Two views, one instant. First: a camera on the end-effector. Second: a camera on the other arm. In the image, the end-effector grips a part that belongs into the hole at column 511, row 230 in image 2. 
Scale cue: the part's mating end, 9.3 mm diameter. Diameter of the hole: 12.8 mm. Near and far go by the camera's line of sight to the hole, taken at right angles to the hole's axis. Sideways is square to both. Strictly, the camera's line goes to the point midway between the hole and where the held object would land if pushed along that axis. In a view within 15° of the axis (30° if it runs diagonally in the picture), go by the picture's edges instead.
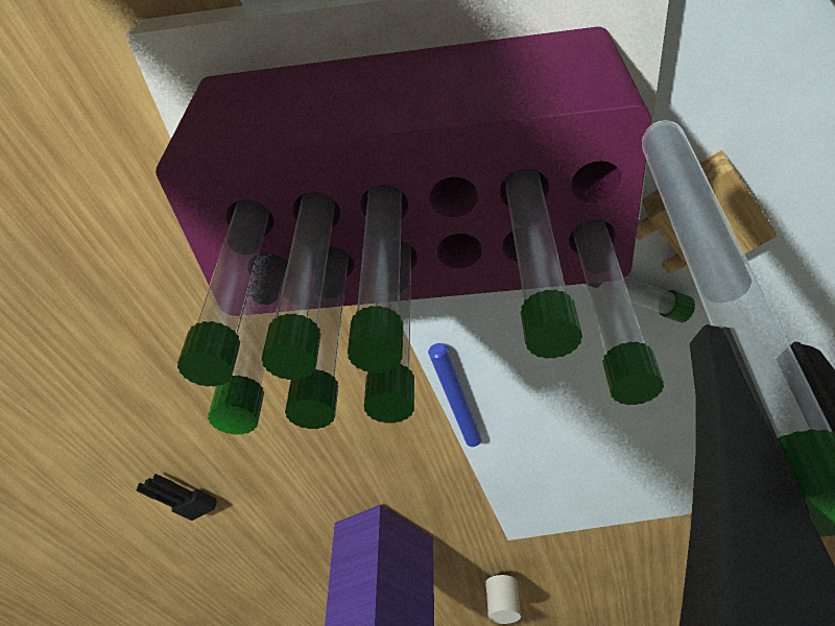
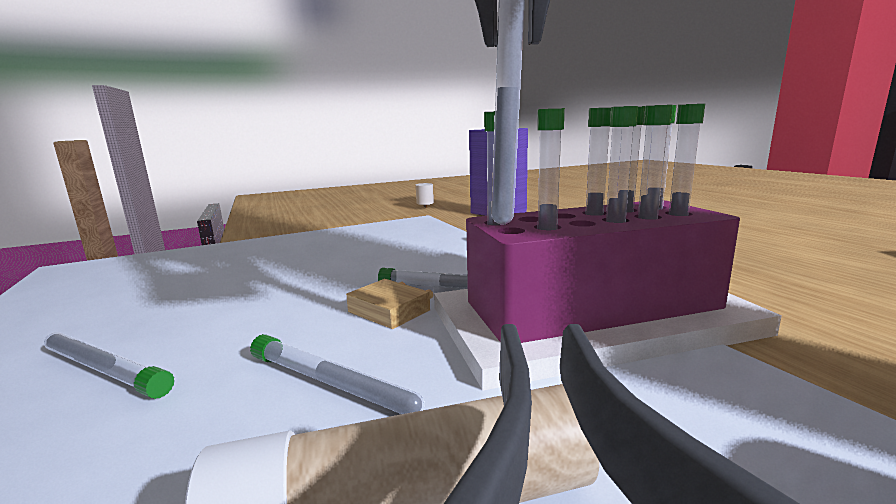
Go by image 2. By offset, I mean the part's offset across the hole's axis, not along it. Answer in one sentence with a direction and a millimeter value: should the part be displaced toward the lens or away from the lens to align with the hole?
It should be displaced 20.9 mm away from the lens.

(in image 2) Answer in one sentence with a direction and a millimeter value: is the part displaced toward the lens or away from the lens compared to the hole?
It is displaced 20.9 mm toward the lens.

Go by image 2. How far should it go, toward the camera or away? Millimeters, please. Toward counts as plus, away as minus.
-20.9 mm

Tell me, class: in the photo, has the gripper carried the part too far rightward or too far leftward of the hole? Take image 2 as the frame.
It has carried it too far leftward.

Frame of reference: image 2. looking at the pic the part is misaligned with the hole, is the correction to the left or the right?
to the right

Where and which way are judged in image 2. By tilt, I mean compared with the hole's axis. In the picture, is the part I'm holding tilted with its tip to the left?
Yes
